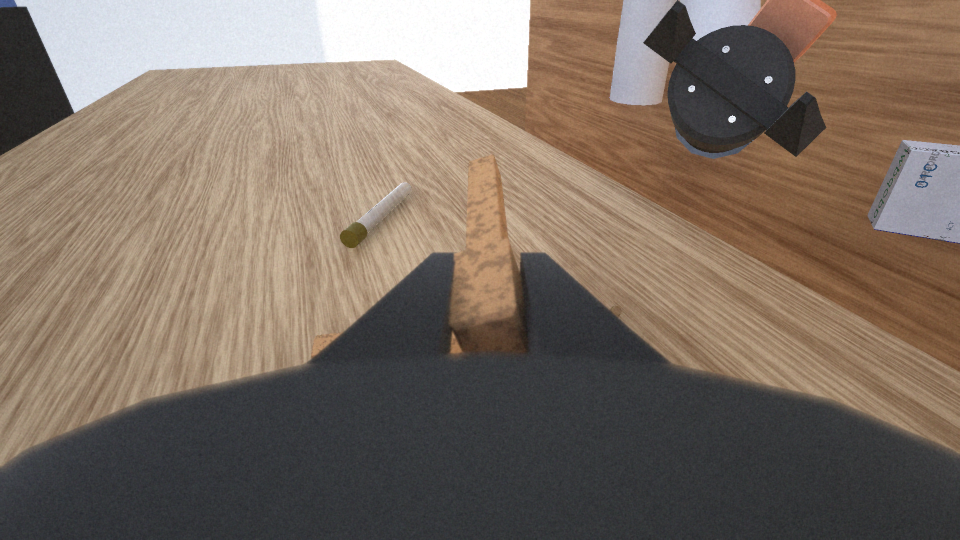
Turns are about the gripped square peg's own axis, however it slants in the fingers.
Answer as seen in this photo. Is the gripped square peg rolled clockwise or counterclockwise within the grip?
counterclockwise
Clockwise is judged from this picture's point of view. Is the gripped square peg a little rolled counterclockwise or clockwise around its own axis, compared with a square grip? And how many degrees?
counterclockwise, 18°
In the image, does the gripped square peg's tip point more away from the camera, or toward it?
away
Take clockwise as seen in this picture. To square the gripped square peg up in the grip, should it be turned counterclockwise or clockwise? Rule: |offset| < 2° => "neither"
clockwise
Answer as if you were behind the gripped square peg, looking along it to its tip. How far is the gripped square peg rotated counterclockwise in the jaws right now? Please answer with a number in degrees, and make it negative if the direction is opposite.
18
